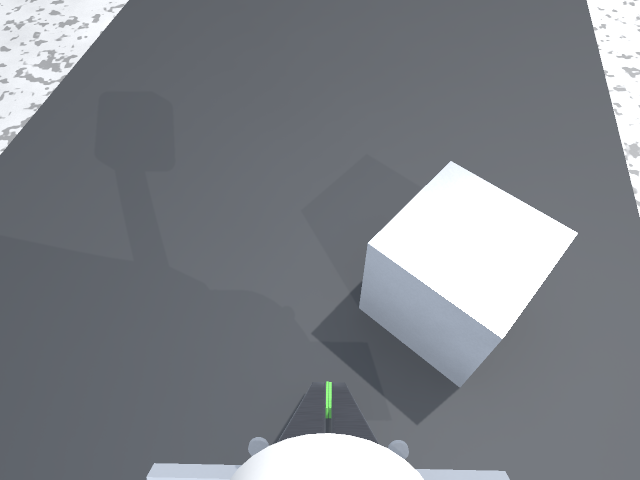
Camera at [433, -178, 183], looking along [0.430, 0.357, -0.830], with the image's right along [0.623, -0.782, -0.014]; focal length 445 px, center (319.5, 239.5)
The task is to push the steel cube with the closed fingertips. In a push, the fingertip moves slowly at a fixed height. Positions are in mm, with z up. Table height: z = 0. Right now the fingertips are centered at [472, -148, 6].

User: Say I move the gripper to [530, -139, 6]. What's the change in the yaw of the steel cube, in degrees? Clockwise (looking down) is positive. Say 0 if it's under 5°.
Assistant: 25
